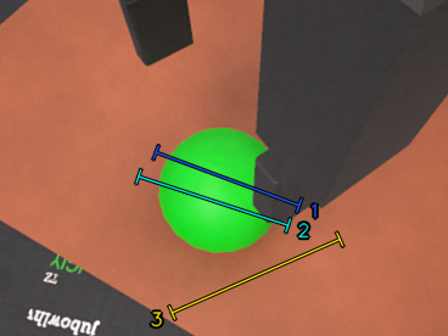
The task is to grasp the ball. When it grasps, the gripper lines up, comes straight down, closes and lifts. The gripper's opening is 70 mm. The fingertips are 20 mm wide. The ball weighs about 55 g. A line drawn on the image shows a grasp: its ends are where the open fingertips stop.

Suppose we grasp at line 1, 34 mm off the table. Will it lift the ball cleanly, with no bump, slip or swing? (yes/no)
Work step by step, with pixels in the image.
Open fingertips: (156, 152) and (299, 205)
Way in: clear.
The fingers overlap it by 22 mm from their tips.
Width at the pads: 54 mm
Once gripped, the pads press on it about 10° from head-on.
Weight: about 55 g
Center of mass: (221, 189), 4 mm horizontally from the middle of where it's gripped
The pads can hold that.
Answer: yes
